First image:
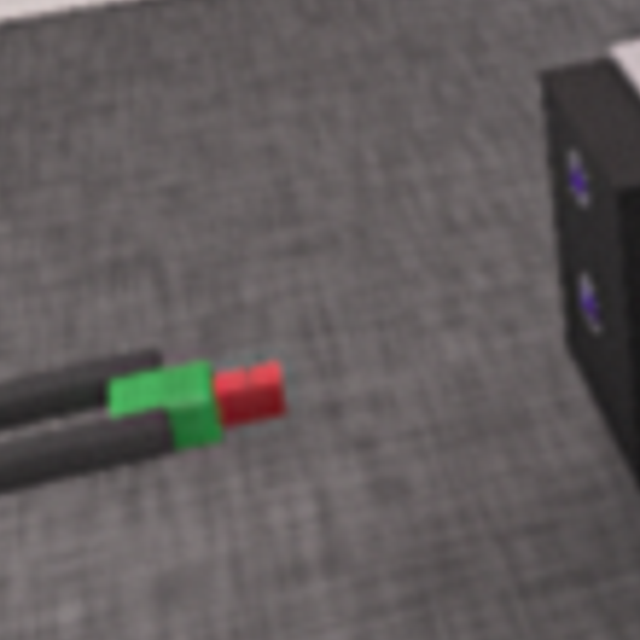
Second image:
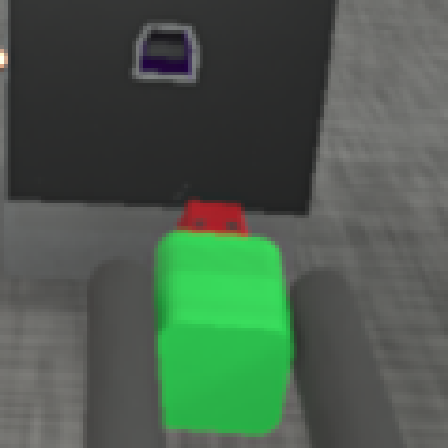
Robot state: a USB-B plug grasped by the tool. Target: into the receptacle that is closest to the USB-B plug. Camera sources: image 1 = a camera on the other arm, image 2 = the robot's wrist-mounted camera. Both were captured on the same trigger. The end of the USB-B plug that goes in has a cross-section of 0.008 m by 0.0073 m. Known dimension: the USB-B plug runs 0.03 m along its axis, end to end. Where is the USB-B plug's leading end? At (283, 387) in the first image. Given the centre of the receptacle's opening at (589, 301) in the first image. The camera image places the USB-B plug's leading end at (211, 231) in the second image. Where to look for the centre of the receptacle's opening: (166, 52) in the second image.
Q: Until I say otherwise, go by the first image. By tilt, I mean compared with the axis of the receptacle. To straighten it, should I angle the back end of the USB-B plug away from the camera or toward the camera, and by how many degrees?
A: Toward the camera, 2.6 degrees
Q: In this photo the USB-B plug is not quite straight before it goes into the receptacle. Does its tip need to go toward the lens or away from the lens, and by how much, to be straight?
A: Away from the lens, 2.6°
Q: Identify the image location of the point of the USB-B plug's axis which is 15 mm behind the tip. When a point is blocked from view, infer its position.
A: (200, 404)
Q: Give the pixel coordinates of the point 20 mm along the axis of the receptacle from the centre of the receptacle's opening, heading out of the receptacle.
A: (489, 324)
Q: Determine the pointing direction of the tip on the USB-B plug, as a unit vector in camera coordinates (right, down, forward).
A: [0.96, -0.18, 0.20]
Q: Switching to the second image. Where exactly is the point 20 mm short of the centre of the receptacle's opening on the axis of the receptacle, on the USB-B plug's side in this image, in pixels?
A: (174, 95)
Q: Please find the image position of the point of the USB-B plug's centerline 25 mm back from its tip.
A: (218, 350)
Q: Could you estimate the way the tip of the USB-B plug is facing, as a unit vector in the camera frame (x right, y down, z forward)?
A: [0.08, -0.55, 0.83]
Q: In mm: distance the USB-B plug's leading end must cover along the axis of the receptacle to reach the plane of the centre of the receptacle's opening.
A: 59.8 mm
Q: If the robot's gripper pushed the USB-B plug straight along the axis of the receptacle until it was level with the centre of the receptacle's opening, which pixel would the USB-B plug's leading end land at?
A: (179, 63)
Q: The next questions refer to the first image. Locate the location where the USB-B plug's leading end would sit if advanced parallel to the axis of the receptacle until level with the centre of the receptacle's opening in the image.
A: (593, 314)
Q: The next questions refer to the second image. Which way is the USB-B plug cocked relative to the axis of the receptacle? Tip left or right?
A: Right
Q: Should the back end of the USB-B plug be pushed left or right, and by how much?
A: Right, 2.9°
